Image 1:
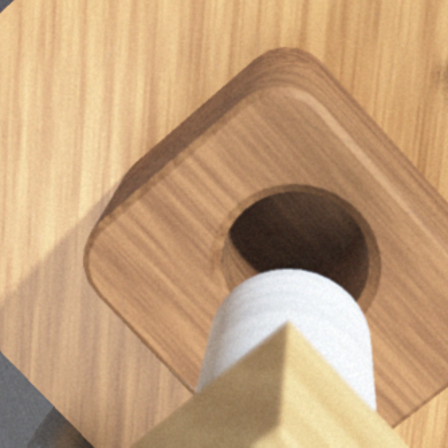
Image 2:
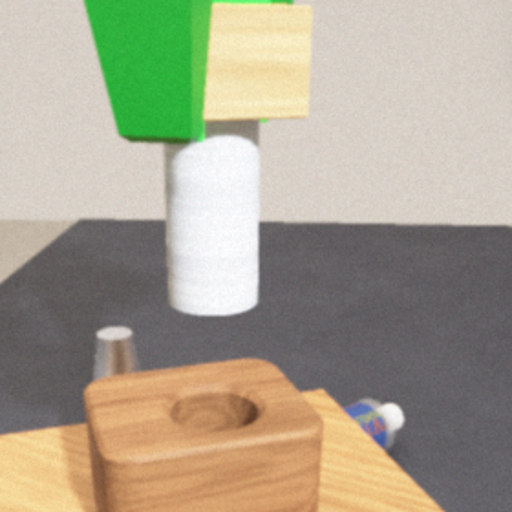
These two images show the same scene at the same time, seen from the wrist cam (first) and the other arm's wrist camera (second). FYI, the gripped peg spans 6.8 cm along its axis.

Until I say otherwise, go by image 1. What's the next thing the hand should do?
It's lined up and straight, so push it straight in.
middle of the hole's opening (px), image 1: (294, 266)
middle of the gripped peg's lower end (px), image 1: (289, 345)
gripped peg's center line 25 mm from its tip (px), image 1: (282, 434)
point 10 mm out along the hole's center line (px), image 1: (293, 289)
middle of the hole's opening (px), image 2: (214, 405)
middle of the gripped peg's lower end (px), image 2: (213, 299)
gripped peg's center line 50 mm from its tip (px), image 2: (210, 95)
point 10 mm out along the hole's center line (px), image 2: (214, 373)
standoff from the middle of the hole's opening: 31.3 mm
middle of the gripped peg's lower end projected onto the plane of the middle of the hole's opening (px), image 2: (214, 405)
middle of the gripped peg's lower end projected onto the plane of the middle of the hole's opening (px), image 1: (295, 266)
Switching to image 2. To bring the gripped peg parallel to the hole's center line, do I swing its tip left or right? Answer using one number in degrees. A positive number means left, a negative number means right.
0
